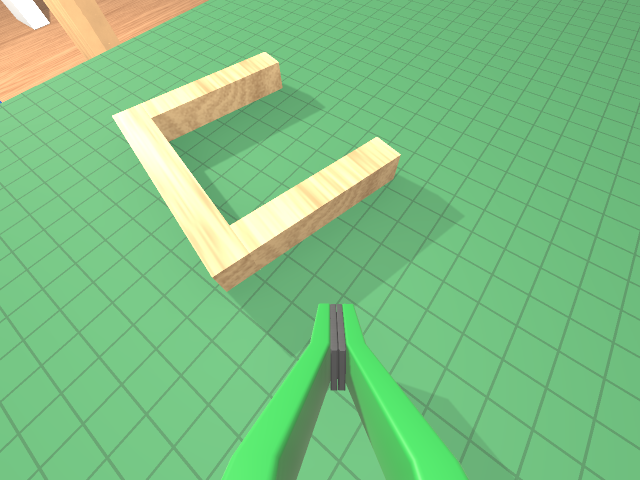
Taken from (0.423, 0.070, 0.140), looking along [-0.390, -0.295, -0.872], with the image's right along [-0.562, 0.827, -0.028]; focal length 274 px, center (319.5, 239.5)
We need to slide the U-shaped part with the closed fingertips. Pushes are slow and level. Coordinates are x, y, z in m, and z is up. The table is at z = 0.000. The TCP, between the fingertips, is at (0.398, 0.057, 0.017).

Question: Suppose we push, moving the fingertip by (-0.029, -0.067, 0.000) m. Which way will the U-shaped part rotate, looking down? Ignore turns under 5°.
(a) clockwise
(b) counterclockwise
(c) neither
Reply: c
